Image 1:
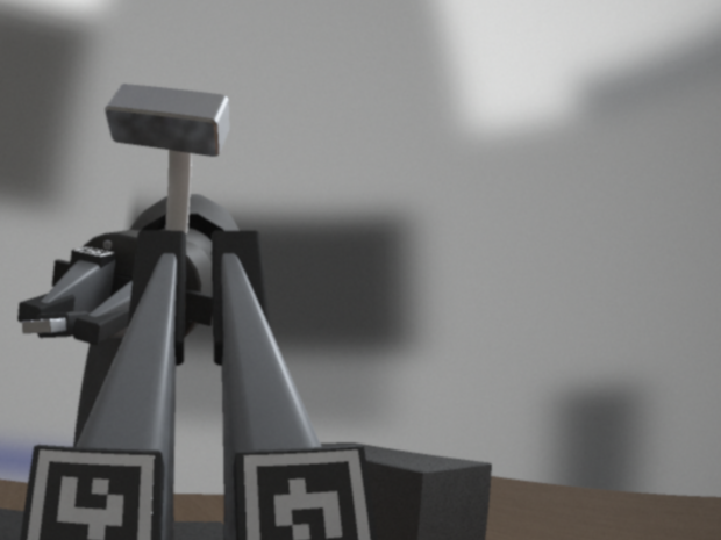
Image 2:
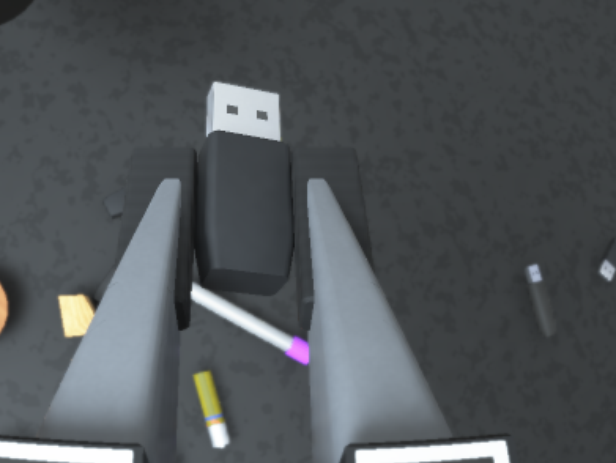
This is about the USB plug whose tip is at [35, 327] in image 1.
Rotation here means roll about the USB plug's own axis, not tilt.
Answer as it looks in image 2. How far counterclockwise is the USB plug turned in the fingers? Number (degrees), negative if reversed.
-17
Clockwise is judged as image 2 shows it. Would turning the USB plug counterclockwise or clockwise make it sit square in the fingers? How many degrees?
17° counterclockwise
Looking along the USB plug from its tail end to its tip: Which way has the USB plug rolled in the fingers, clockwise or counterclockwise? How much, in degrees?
17° clockwise
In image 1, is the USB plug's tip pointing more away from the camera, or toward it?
Toward
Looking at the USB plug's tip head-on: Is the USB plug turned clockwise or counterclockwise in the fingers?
Counterclockwise
